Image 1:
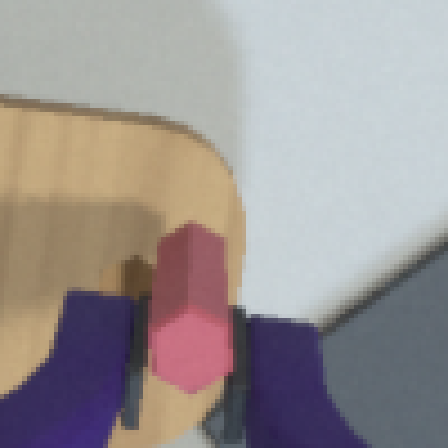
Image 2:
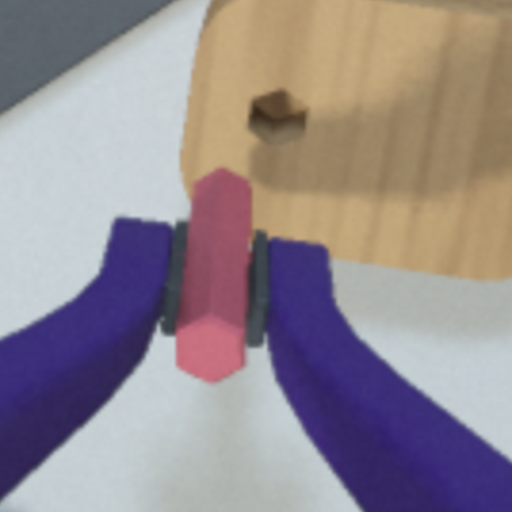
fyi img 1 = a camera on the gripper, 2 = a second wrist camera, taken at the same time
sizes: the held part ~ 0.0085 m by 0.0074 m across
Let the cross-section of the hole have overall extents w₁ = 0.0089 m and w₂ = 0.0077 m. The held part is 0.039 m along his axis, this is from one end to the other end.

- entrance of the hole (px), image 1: (132, 292)
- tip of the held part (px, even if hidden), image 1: (192, 257)
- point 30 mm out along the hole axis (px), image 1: (131, 355)
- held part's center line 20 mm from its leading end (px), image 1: (191, 300)
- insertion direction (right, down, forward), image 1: [-0.05, -0.05, 1.00]
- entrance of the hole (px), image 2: (277, 119)
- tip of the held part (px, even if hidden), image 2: (223, 194)
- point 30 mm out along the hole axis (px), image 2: (268, 223)
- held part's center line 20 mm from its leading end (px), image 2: (217, 267)
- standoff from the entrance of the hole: 0.0105 m
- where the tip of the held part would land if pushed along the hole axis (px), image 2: (228, 159)
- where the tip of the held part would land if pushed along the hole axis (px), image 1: (189, 240)

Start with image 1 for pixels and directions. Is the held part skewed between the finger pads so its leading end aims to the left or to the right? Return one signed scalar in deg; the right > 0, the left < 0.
0

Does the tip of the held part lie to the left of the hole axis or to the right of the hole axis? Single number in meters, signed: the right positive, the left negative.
+0.0067

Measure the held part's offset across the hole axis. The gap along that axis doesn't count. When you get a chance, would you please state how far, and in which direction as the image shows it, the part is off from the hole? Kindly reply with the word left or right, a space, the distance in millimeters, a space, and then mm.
right 6.7 mm

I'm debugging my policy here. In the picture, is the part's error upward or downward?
Upward
